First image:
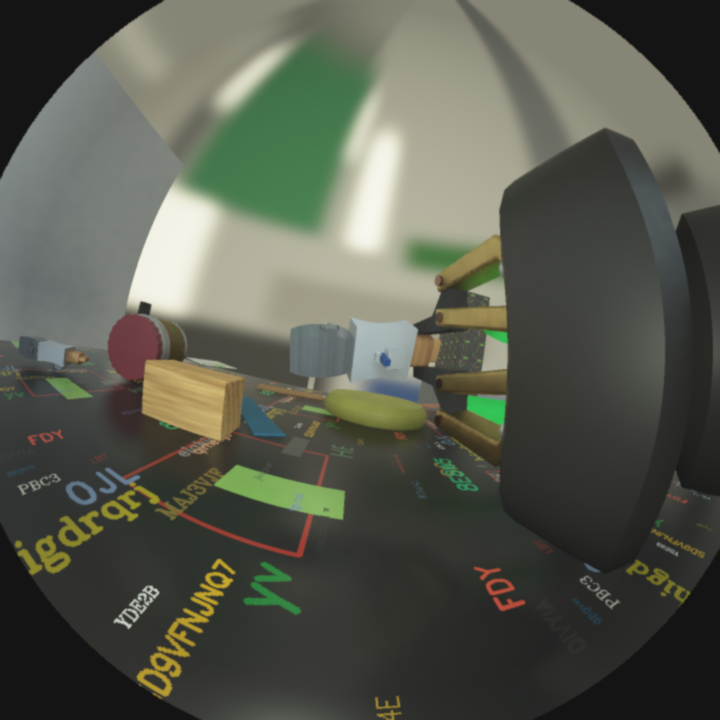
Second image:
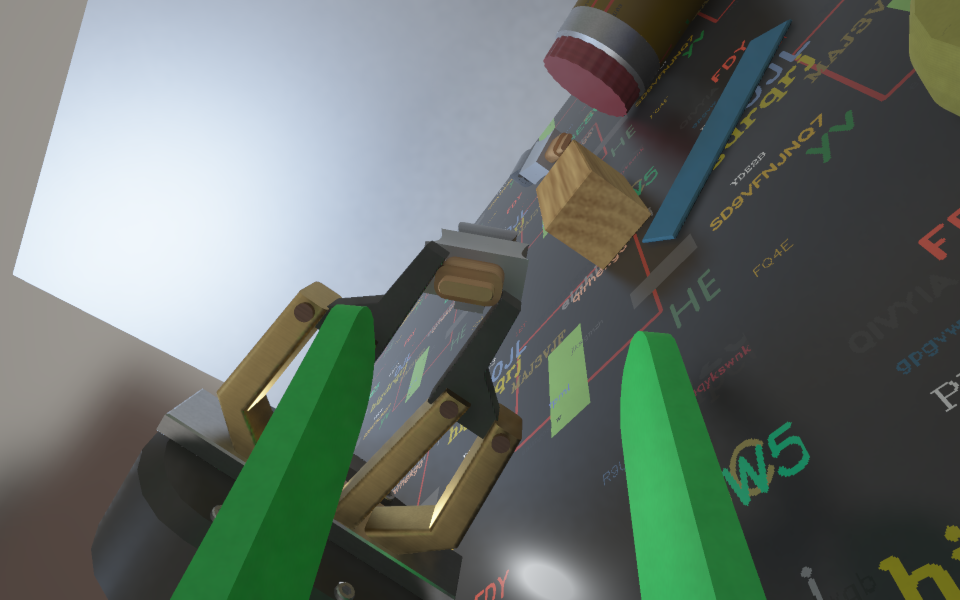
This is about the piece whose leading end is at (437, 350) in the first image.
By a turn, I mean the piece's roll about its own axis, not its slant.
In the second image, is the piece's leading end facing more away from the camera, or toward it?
toward
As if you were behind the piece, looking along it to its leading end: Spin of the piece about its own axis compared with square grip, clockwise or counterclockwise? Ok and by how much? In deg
25° clockwise
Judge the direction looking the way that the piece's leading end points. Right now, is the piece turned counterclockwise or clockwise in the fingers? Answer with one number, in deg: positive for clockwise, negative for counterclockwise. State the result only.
25
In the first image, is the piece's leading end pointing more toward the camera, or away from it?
away
